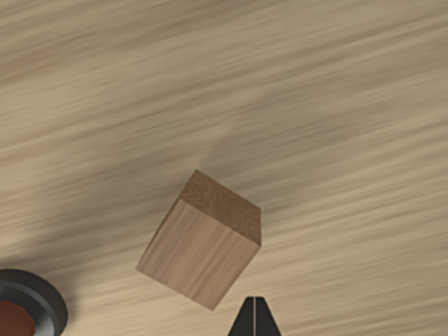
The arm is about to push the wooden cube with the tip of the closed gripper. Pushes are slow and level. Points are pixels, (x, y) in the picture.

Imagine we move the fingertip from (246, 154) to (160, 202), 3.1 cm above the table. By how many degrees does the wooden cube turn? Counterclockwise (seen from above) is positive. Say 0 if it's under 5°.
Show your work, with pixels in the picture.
In the picture, it goes mostly left.
The center of mass is at (203, 235).
The push's line passes above the center of mass.
Pushing left, above the center of mass, turns it counterclockwise.
Answer: 32
